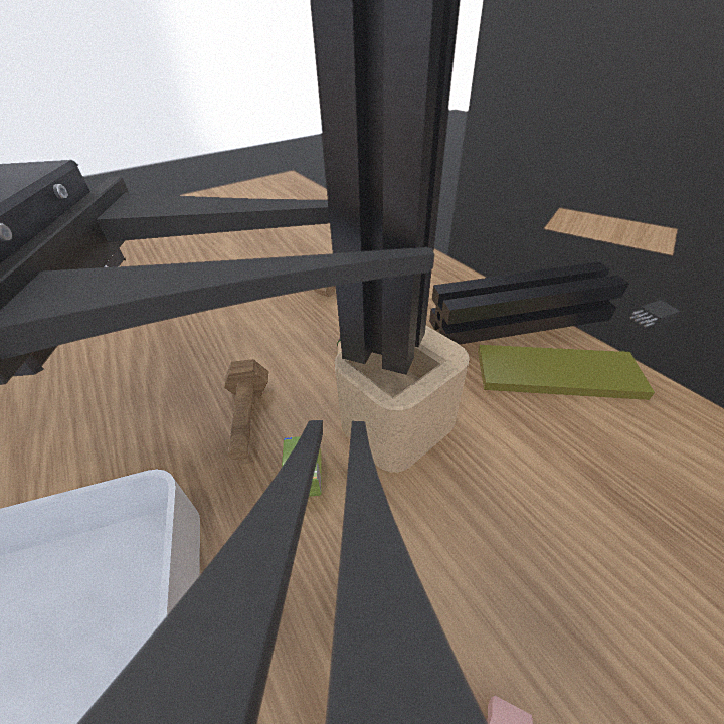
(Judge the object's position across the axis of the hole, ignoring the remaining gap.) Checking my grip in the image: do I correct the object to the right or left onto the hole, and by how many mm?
Right, 4.2 mm
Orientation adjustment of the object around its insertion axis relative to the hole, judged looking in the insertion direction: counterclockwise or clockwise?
clockwise
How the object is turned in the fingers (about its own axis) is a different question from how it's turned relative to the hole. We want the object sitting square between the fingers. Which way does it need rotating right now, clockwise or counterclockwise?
It needs rotating counterclockwise, by 28°.
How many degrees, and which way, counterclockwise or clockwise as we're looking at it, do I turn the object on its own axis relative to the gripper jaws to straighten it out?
28 degrees counterclockwise
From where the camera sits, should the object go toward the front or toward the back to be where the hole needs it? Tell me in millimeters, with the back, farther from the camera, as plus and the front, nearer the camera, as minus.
-4.7 mm
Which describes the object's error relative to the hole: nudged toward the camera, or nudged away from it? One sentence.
It's nudged away from the camera.
